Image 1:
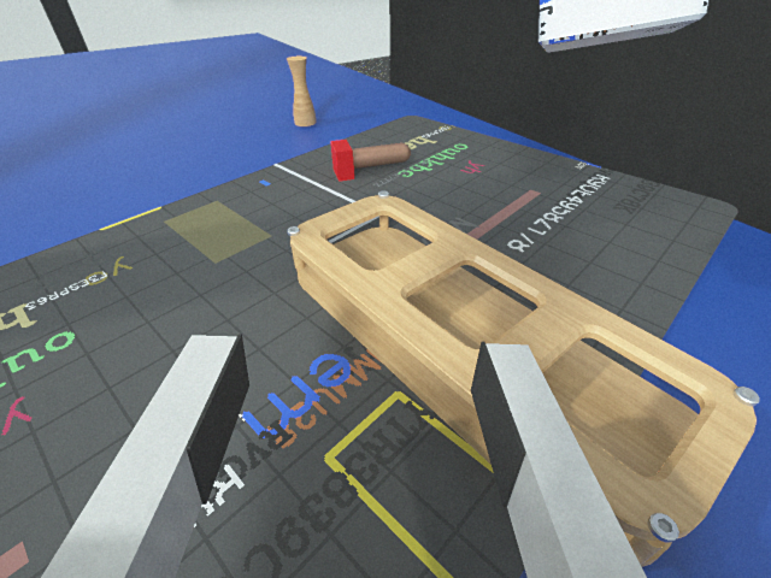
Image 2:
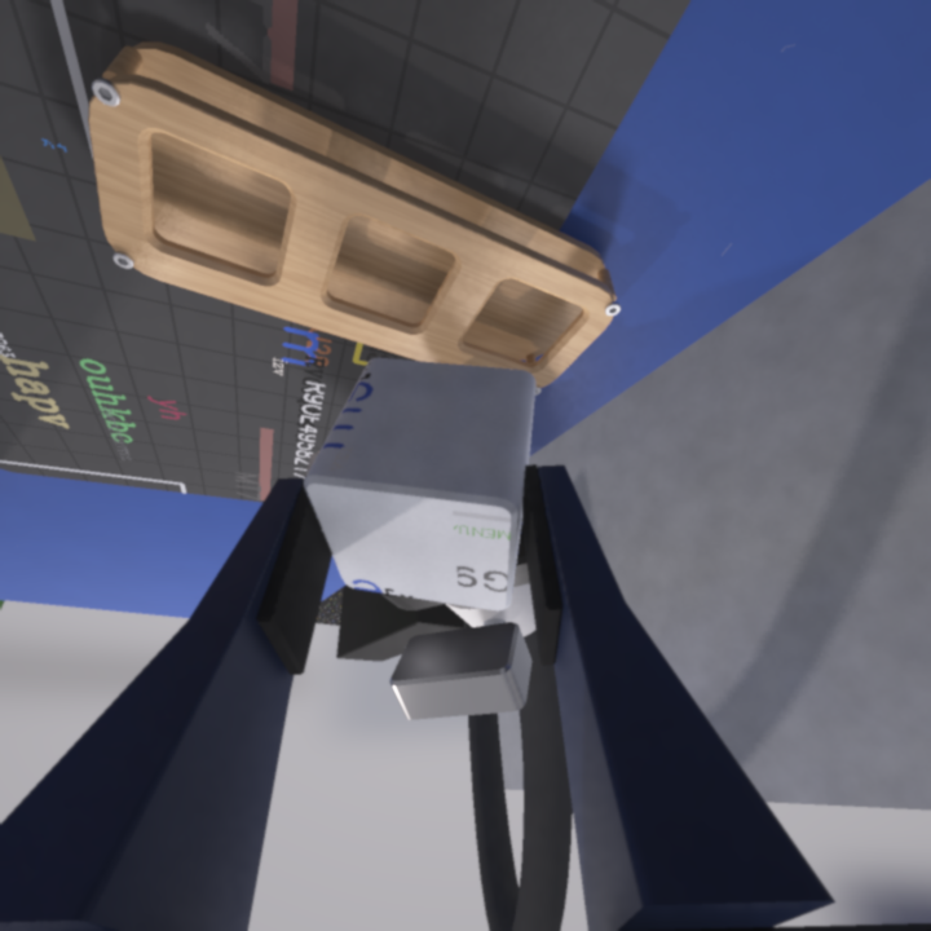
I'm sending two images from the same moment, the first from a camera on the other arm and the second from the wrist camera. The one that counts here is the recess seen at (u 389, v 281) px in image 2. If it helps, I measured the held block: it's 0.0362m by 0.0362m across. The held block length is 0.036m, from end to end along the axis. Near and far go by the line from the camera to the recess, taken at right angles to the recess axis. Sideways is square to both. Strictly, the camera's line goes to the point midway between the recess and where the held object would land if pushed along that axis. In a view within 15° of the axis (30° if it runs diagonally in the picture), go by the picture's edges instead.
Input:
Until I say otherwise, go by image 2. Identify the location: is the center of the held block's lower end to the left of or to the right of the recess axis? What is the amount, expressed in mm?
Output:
Right, 20 mm
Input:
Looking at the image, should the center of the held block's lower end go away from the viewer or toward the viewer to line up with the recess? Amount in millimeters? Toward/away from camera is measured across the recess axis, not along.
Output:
Away, 28 mm
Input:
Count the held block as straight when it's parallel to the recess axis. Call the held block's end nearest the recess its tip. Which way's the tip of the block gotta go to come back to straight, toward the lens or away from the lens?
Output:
Toward
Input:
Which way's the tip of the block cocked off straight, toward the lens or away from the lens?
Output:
Away
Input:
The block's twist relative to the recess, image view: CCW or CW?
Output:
CCW
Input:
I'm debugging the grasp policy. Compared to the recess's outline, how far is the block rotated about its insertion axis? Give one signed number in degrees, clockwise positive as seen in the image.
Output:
-29.3°
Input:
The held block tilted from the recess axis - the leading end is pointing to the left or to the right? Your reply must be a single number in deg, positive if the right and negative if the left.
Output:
13.4
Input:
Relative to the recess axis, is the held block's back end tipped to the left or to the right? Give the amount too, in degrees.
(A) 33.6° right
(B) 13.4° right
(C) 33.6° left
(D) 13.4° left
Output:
D
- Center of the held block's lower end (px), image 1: (611, 38)
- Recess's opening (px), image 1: (472, 295)
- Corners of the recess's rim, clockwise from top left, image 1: (400, 291), (467, 253), (545, 298), (478, 349)
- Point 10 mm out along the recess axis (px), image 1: (475, 274)
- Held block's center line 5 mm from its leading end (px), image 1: (613, 17)
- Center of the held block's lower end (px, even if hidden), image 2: (453, 425)
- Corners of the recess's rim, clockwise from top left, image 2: (351, 214), (460, 260), (418, 333), (323, 302)
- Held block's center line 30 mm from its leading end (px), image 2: (422, 530)
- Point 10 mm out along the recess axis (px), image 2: (387, 300)
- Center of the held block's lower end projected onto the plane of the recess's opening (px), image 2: (449, 214)
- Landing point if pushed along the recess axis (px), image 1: (542, 271)
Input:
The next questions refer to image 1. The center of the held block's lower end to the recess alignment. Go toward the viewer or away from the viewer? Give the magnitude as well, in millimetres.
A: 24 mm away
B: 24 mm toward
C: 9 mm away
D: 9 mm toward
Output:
B
